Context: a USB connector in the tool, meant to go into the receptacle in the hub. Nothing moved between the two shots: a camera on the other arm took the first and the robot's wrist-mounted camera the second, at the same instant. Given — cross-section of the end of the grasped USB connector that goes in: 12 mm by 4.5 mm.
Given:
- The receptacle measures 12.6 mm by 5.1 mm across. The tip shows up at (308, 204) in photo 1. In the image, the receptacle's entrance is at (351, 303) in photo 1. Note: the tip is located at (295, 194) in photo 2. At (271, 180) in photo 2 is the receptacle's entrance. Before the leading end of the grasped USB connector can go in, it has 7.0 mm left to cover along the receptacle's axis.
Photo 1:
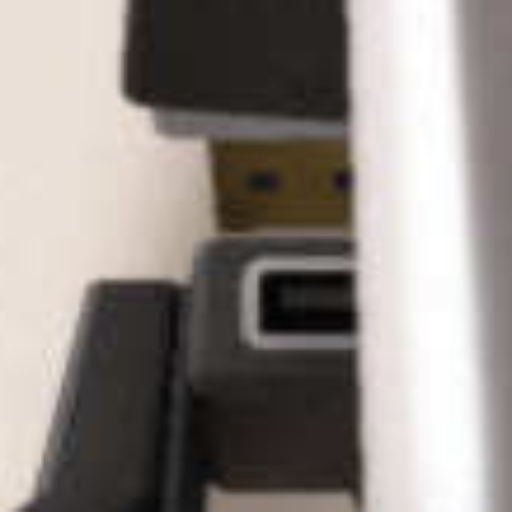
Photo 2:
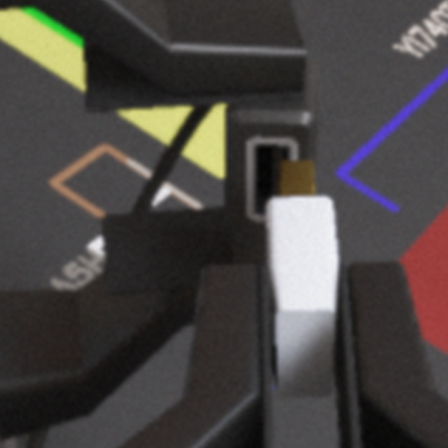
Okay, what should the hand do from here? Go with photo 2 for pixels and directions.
Swing the USB connector's tail end 2 deg left, pivoting on its tip. Shift the USB connector 3.4 mm left and 2.8 mm farther from the camera. Then slide it straight in.
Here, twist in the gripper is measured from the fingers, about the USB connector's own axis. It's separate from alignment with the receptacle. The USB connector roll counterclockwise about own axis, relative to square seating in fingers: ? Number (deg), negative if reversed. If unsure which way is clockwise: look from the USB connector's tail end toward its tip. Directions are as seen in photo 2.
0
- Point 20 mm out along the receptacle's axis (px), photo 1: (350, 130)
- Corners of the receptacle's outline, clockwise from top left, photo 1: (259, 270), (444, 271), (445, 335), (257, 335)
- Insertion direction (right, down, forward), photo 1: [-0.01, 0.49, 0.87]
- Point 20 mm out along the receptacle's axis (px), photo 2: (268, 271)
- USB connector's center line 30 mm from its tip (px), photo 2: (304, 346)
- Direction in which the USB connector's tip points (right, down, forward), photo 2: [-0.04, -0.70, 0.72]
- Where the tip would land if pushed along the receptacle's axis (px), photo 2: (295, 165)
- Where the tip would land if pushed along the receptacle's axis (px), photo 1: (311, 260)
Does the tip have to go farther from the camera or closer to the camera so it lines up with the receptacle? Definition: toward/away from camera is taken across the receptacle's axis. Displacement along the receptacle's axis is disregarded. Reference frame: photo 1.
Closer
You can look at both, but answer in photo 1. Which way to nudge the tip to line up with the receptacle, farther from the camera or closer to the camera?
Closer
